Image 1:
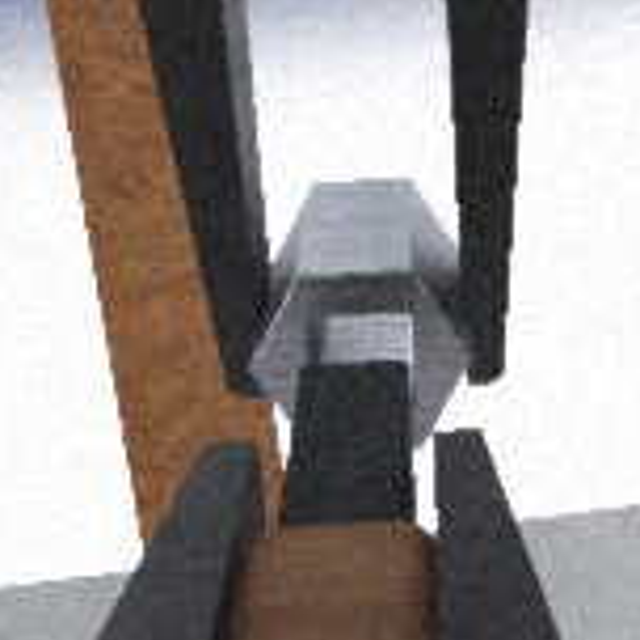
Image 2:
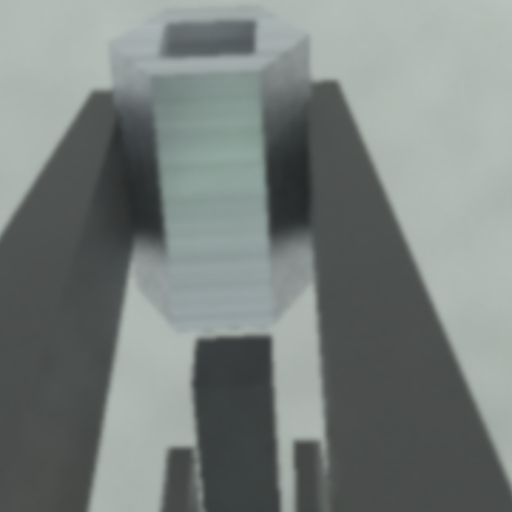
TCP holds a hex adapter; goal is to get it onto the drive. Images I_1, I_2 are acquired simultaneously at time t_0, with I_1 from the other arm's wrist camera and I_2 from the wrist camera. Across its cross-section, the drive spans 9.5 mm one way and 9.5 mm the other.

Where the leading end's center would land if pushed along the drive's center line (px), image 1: (358, 412)
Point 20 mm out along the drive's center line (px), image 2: (222, 215)
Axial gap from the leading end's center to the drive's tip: 10.9 mm
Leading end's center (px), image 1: (361, 365)
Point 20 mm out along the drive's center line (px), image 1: (363, 329)

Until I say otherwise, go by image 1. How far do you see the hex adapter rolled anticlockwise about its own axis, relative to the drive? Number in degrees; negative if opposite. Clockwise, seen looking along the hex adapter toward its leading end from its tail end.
0
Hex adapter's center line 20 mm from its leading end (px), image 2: (215, 129)
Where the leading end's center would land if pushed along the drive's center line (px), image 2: (232, 359)

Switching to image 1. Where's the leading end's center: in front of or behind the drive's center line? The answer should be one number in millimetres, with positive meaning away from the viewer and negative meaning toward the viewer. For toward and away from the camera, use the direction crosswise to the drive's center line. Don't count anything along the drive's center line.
0.0
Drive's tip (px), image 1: (358, 412)
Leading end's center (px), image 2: (227, 283)

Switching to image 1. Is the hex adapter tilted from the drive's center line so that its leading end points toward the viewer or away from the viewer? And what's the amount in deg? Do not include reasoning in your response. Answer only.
0°
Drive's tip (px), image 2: (232, 359)
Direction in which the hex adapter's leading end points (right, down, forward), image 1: [0.08, 0.42, -0.91]

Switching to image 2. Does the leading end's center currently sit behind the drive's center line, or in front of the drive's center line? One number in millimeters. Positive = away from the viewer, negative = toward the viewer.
0.0
